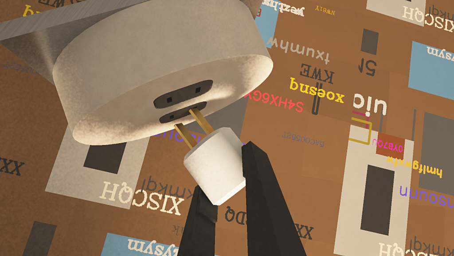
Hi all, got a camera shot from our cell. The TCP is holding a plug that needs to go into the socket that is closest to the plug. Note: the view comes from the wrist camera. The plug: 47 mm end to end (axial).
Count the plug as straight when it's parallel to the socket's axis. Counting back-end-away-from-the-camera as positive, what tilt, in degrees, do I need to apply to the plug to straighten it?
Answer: 4 degrees

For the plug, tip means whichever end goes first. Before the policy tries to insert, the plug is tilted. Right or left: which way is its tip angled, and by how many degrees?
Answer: Left, 15 degrees
